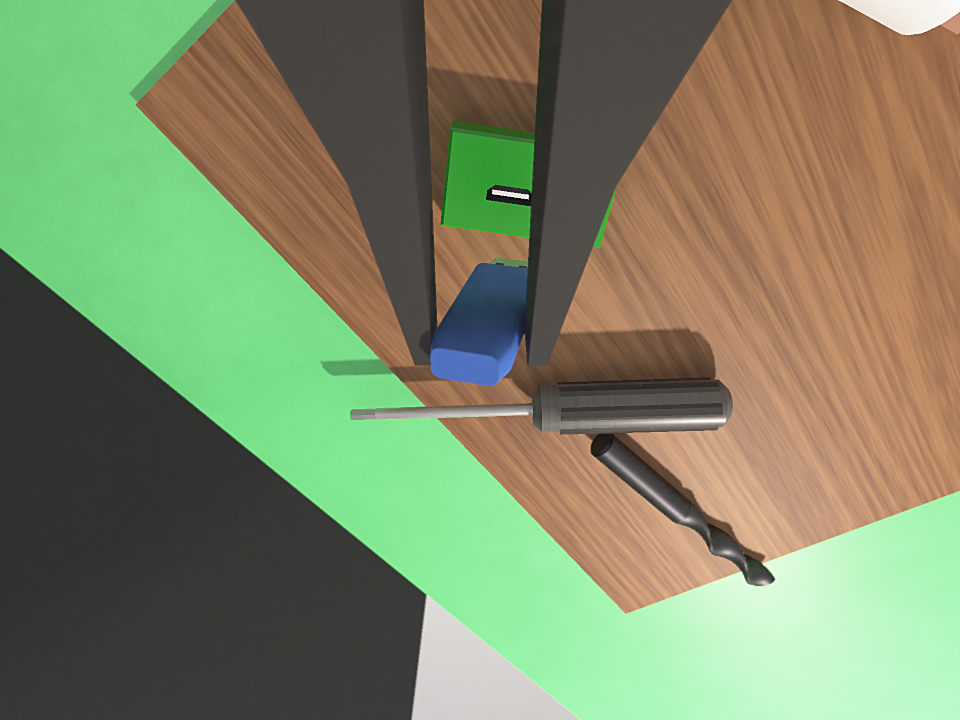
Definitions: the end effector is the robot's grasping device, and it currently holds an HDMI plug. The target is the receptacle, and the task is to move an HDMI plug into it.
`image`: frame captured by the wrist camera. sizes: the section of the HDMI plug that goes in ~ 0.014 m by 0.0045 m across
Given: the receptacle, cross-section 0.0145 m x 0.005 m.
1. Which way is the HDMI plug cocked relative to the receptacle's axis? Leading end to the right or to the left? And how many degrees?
Right, 12.7°
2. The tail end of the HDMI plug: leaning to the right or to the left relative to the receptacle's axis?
Left
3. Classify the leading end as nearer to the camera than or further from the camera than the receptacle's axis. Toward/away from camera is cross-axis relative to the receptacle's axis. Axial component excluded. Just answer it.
Further
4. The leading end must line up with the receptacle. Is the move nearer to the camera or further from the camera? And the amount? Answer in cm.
Nearer, 1.13 cm
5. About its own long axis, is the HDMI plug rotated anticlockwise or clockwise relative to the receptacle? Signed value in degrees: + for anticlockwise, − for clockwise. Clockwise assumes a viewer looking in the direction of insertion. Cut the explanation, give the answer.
6.6
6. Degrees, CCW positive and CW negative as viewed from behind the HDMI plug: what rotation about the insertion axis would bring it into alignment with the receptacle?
-6.6°
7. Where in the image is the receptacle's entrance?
(510, 195)
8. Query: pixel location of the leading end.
(513, 266)
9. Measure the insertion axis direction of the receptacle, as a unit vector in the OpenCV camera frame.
[0.03, -0.54, 0.84]
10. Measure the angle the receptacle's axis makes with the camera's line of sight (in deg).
16.8°
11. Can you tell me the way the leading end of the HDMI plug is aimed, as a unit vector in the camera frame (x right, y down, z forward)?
[0.25, -0.53, 0.81]
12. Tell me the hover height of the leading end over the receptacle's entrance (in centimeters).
2.75 cm
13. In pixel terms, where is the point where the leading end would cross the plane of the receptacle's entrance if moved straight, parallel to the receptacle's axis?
(512, 231)
